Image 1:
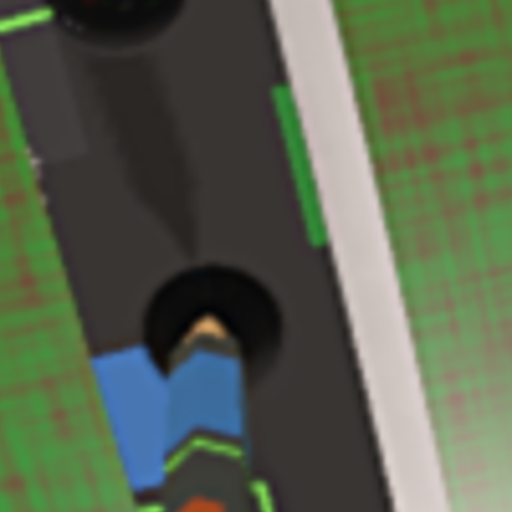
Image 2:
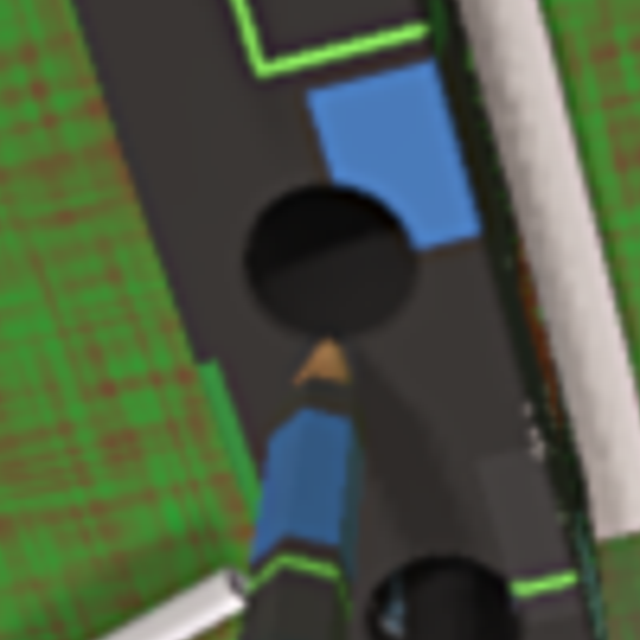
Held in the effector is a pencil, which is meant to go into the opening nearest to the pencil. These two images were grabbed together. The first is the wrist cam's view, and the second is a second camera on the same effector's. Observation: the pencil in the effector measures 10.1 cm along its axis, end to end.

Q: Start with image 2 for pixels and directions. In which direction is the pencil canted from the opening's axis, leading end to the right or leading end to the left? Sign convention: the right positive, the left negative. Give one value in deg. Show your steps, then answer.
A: Leading end at [331, 337]
30 mm back along its center line: [307, 525]
If it were straight, that would be at [307, 525]
The difference has a component of 0.1 px to the right
At about 14.08 px/mm, that's 0.1 / 14.08 = 0.0 mm
Its back end leans asin(0.0 / 30) = 0° that way
Final answer: 0
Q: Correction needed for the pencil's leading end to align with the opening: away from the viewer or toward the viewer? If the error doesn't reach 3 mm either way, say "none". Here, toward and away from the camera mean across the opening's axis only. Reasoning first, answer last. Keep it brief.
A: Image 2: leading end at [331, 337], opening at [329, 264]
Image 1: leading end at [208, 320], opening at [212, 333]
Let g be the gap along the axis, d the offset away from image 2's camera, and s the offset to the right in image 2
s ≈ 1.0 mm
In image 2 it looks 6.1 mm out along the axis: 0.42 g + 0.91 d - 0.01 s = 6.1
In image 1 it looks -1.4 mm out along the axis: 0.33 g - 0.93 d - 0.15 s = -1.4
Solving: g = 6.6 mm, d = 3.7 mm
Final answer: Toward
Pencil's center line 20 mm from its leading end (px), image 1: [208, 391]
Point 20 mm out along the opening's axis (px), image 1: [213, 402]
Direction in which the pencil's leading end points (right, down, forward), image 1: [0.00, -0.31, 0.95]
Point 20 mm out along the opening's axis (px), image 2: [314, 370]
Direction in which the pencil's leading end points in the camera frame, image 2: [0.00, -0.38, 0.93]
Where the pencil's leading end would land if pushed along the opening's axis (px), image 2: [335, 303]
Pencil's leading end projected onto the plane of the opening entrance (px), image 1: [208, 300]
